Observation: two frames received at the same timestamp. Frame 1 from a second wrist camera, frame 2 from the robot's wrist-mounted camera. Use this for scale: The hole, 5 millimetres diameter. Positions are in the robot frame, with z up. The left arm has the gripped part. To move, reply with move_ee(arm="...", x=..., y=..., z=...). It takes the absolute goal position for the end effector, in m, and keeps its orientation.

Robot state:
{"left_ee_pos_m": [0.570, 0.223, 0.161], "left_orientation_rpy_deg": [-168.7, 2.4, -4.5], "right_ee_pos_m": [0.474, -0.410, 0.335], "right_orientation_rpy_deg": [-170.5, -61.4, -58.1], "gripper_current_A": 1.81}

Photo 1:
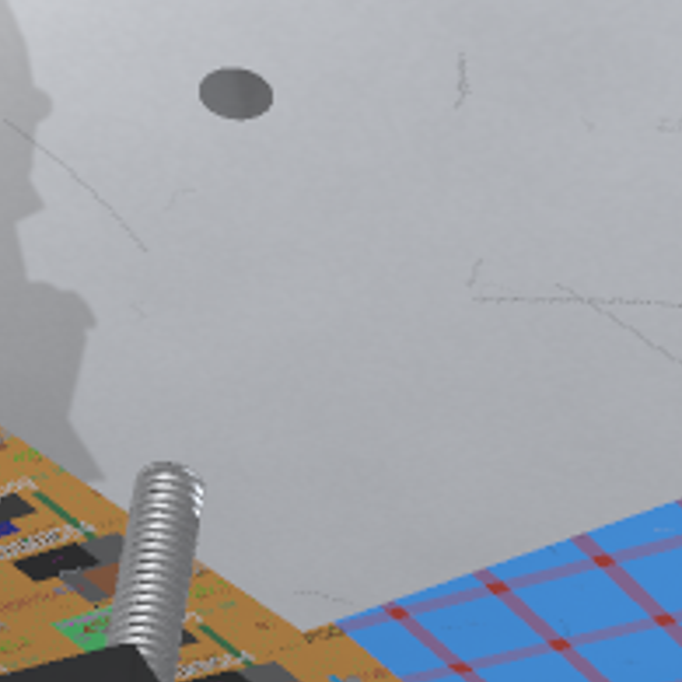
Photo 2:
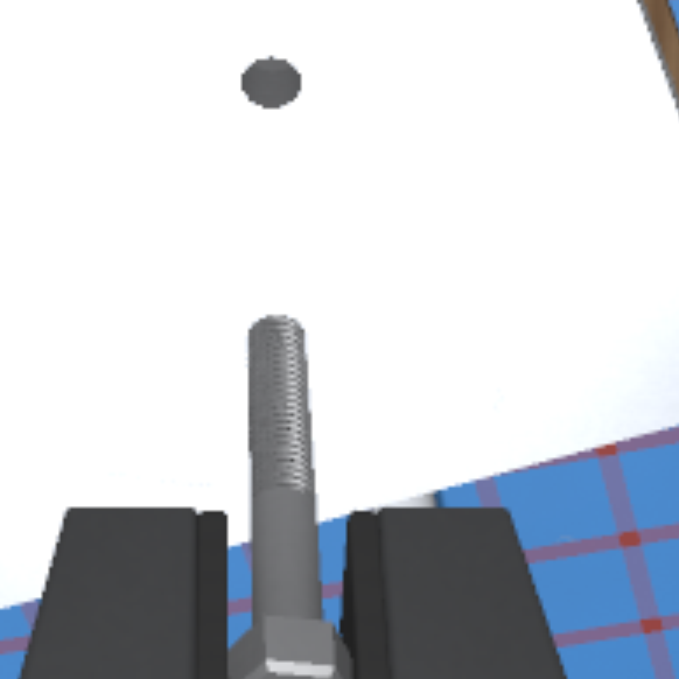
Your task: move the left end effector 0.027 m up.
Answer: move_ee(arm="left", x=0.570, y=0.223, z=0.188)
